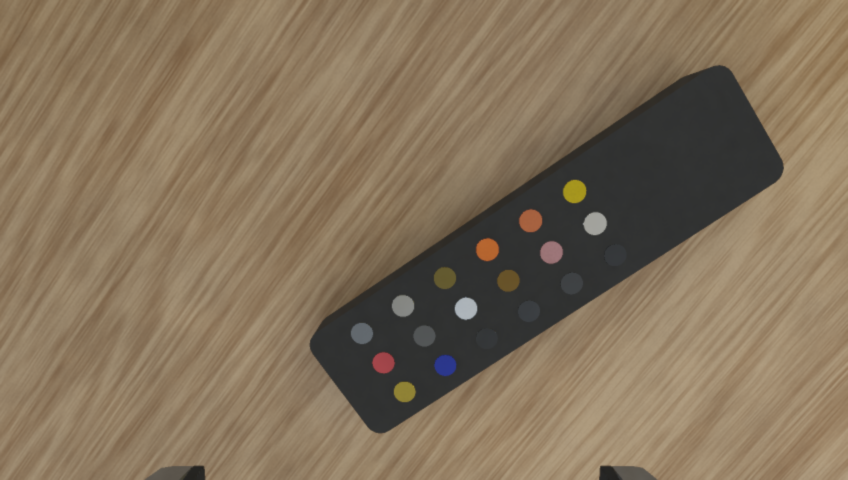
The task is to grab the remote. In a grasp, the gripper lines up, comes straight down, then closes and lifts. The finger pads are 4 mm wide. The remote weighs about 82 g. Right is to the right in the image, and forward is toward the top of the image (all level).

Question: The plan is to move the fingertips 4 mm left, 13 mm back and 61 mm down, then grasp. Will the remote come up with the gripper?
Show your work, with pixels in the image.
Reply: Open fingertips: (277, 396) and (521, 396)
Their height above the table: 10 mm
Way in: clear.
The fingers overlap it by 6 mm from their tips.
They meet a corner or a slope.
That's too steep for friction to hold.
Answer: No.
